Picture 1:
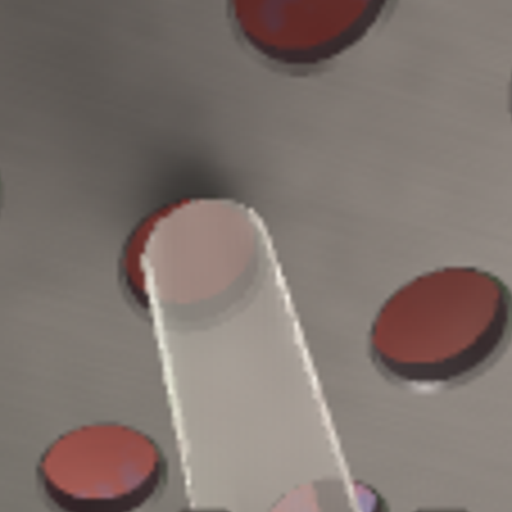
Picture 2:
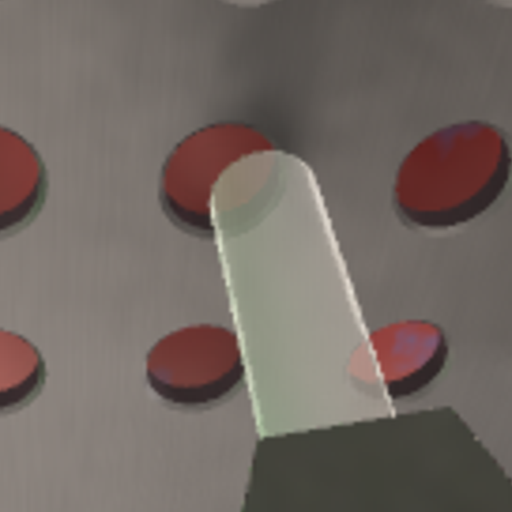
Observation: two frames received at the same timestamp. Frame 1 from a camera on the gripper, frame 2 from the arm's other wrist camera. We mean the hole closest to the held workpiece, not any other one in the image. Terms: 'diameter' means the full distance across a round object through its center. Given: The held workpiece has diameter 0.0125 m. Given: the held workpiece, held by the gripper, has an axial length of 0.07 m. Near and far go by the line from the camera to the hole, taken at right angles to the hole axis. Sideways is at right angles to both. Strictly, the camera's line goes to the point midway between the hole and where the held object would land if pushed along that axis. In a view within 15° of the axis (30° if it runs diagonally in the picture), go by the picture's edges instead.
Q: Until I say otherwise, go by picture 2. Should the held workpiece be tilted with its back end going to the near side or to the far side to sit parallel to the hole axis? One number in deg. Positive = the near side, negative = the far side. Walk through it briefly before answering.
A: Leading end at (261, 194)
30 mm back along its center line: (308, 363)
If it were straight, that would be at (318, 356)
The difference has a component of 3.8 px to the far side
At about 7.53 px/mm, that's 3.8 / 7.53 = 0.5 mm
Its back end leans asin(0.5 / 30) = 1° that way, so its leading end points to the near side
Answer: 1

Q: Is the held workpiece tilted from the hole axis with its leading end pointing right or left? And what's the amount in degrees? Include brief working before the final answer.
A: Leading end at (261, 194)
30 mm back along its center line: (308, 363)
If it were straight, that would be at (318, 356)
The difference has a component of 11.1 px left
At about 10.36 px/mm, that's 11.1 / 10.36 = 1.1 mm
Its back end leans asin(1.1 / 30) = 2° that way, so its leading end points right
Answer: Right, 2 degrees

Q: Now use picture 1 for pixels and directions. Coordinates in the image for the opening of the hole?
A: (193, 266)

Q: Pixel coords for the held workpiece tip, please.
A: (205, 251)

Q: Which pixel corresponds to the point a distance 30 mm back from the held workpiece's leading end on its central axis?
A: (254, 438)

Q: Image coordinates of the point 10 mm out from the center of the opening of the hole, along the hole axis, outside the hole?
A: (205, 318)

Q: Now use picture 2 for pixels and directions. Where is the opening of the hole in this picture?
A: (222, 183)

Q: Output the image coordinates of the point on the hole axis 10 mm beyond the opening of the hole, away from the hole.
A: (236, 229)

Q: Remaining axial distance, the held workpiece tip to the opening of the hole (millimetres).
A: 4.0 mm

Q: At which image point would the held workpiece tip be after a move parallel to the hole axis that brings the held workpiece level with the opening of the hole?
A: (255, 176)

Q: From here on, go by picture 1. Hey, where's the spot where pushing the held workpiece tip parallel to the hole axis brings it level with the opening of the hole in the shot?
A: (200, 231)

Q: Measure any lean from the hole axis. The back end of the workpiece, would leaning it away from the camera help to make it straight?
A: No

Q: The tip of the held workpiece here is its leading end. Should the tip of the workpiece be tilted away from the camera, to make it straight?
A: Yes
